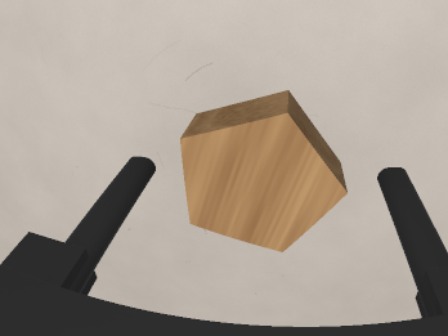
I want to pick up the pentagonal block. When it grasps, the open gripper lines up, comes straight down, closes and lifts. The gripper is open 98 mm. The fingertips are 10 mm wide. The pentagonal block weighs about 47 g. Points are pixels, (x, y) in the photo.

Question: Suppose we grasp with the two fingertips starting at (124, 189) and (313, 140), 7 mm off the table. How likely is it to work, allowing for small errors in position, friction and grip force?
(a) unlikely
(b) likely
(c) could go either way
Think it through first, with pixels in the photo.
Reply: Way in: a finger hits the pentagonal block at (318, 158).
Answer: a
